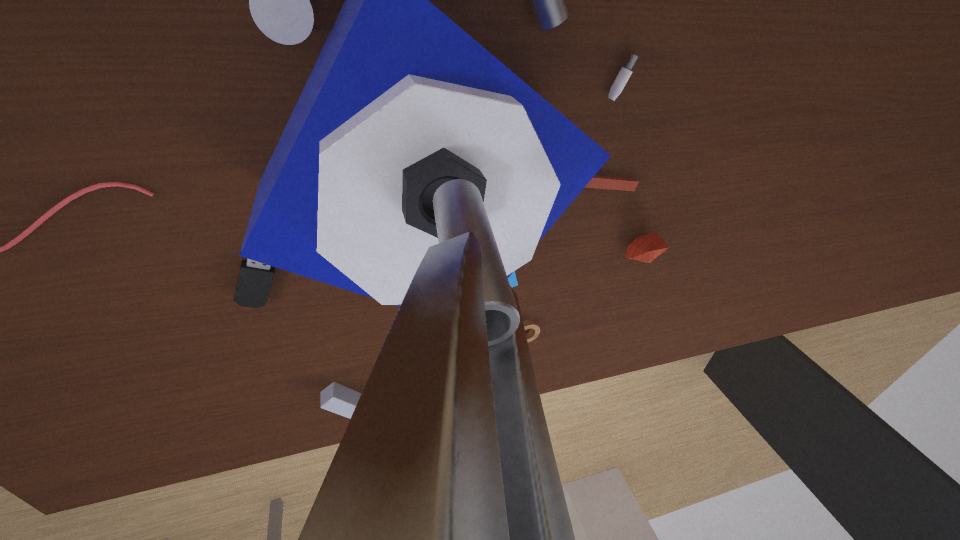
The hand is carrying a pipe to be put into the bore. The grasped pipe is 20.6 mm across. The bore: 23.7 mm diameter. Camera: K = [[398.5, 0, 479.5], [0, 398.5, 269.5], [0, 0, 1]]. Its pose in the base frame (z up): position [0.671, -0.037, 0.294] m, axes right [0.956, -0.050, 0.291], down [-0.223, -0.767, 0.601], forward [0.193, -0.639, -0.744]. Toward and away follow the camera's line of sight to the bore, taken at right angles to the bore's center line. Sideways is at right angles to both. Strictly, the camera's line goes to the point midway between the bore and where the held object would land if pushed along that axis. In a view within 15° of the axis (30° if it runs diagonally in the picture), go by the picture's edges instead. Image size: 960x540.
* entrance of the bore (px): (446, 202)
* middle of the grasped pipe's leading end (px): (457, 200)
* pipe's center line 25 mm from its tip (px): (465, 237)
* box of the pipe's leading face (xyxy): [432, 179, 481, 220]
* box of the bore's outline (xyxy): [422, 180, 469, 222]
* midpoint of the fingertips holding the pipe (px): (475, 270)
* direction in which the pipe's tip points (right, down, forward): [-0.17, -0.67, 0.72]
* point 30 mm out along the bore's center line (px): (462, 234)
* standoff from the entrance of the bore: 26.2 mm
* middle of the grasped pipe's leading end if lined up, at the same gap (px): (459, 230)
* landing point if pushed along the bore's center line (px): (443, 174)
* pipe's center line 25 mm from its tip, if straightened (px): (473, 232)
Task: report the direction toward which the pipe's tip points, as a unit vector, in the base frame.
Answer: [0.13, 0.06, -0.99]
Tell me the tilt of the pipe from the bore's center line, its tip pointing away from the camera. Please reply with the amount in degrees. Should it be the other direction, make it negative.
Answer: -1
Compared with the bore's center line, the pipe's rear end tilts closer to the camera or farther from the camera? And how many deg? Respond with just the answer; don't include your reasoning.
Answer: 1° farther
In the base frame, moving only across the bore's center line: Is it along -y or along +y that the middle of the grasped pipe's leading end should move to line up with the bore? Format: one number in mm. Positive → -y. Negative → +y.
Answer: 14.8
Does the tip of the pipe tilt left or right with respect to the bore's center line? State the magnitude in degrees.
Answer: 8° right
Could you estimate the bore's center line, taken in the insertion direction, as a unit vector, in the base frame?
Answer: [0.00, 0.00, -1.00]
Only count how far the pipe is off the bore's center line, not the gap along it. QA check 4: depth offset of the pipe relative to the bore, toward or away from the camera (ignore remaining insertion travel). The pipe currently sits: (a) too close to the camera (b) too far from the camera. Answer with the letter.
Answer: a
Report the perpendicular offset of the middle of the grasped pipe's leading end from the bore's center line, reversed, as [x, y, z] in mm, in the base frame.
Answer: [-0.1, -14.8, 0.0]
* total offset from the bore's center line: 14.8 mm
